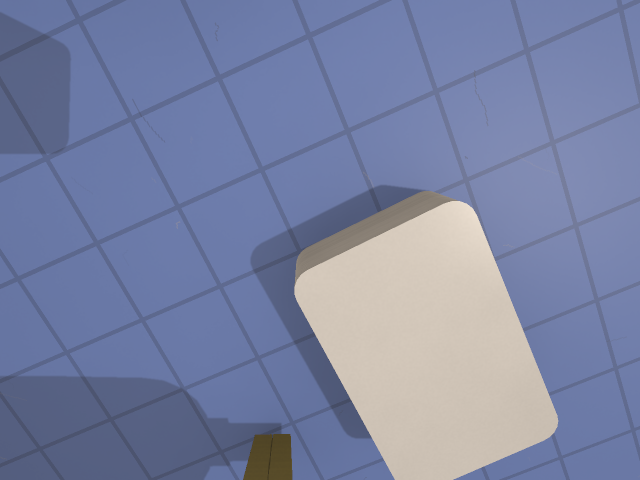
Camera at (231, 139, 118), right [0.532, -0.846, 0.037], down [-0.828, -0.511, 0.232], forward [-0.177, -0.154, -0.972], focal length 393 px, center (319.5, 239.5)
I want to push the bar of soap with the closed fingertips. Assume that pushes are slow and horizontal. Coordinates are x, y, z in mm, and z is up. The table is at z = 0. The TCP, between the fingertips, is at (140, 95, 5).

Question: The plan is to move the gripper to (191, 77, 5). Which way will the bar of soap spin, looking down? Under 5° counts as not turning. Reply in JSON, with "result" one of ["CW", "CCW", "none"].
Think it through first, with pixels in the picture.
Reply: The push goes from (273, 453) to (403, 361).
In the picture, it goes mostly right.
The center of mass is at (421, 340). Projected to the push's height, it's at (416, 331).
The push's line passes below the center of mass.
Pushing right, below the center of mass, turns it counterclockwise.
Answer: {"result": "CCW"}

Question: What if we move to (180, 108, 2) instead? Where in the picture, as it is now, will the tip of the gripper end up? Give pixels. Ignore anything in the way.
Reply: (303, 337)
